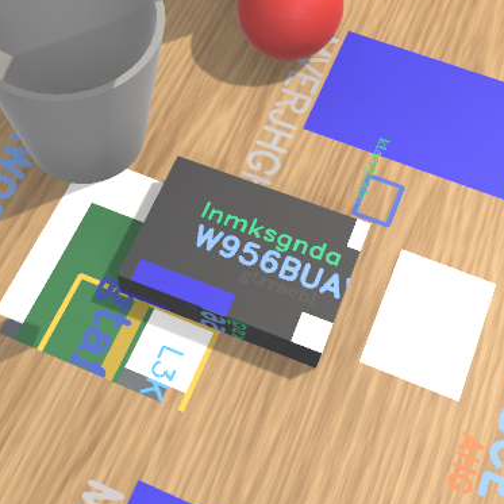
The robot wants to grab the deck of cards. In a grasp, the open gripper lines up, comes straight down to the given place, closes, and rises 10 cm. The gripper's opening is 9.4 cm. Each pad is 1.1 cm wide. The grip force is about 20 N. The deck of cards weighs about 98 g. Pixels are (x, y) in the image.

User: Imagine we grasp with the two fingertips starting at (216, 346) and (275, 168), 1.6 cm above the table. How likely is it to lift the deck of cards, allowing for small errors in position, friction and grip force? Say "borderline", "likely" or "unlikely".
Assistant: borderline
